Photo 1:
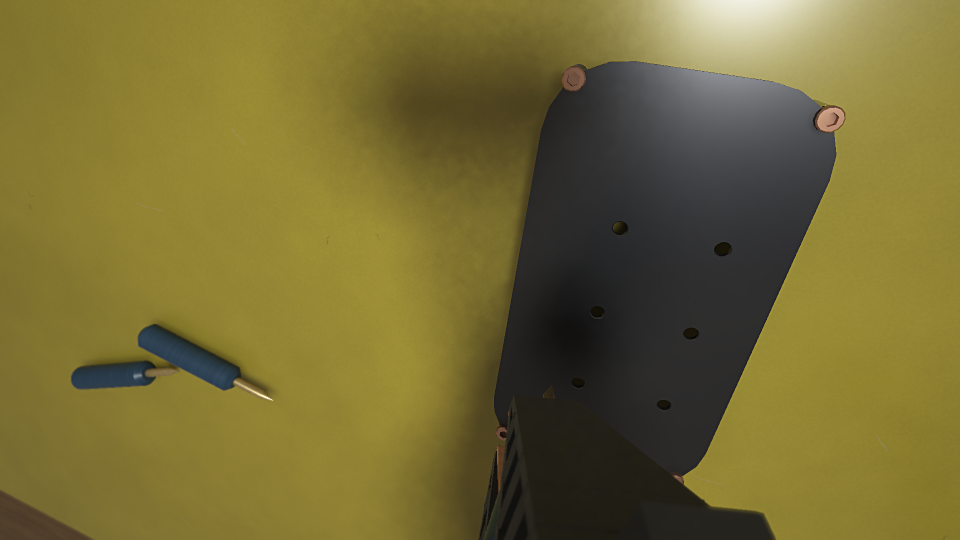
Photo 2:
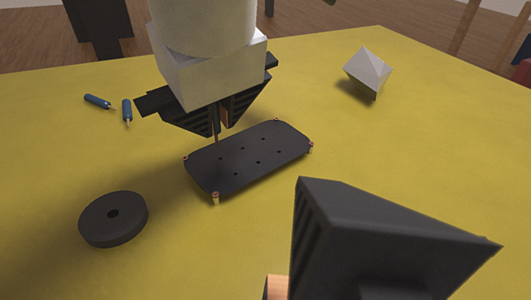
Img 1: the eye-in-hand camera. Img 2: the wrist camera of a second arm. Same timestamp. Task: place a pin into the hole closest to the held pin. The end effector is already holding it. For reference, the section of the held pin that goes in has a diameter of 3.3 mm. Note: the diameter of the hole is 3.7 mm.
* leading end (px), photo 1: [551, 386]
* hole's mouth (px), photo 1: [578, 383]
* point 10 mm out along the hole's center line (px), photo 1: [575, 404]
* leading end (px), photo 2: [217, 147]
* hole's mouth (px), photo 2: [220, 158]
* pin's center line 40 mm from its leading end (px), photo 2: [213, 110]
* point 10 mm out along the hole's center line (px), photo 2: [219, 150]
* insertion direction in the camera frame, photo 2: [-0.02, 0.77, 0.64]
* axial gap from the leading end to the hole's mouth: 7.1 mm
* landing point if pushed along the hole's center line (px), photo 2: [218, 153]
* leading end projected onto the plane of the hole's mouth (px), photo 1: [554, 371]

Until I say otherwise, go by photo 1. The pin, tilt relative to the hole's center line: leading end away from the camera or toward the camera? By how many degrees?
away, 1 degree

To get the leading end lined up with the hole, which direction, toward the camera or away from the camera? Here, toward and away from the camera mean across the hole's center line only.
away

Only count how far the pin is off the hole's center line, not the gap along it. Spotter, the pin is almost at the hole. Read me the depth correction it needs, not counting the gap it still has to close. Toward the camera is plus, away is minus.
-2.5 mm

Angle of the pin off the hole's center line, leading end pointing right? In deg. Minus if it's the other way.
2

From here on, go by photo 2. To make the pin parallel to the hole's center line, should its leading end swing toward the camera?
no

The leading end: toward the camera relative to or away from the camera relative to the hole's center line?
away

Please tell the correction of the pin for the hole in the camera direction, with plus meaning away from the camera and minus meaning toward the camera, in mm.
-7.7 mm

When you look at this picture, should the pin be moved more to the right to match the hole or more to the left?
right
